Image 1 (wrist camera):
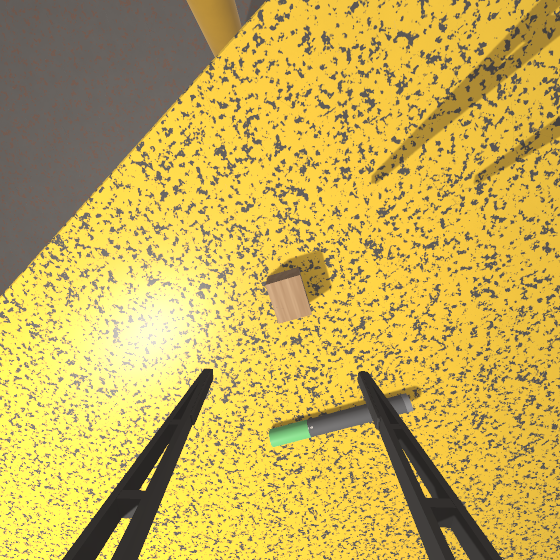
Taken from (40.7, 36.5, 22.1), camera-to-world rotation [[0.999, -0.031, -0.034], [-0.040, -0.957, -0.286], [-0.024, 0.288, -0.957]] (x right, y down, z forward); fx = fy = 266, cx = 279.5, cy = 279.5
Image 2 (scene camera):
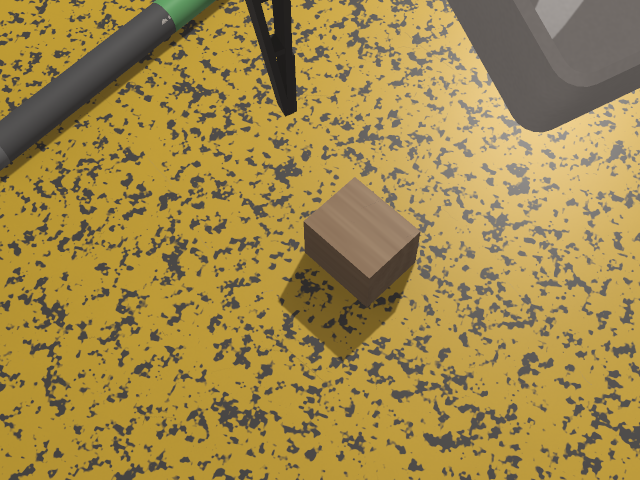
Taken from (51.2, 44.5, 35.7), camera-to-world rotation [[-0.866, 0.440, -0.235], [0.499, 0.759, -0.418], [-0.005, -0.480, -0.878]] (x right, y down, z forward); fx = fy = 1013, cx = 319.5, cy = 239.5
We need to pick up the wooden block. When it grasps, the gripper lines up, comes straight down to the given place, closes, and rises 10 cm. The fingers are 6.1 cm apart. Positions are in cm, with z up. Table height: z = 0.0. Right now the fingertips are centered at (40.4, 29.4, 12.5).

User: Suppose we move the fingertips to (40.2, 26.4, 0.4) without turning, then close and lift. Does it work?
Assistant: No.

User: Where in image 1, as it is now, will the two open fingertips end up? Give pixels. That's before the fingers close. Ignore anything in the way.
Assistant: (250, 318) and (319, 318)
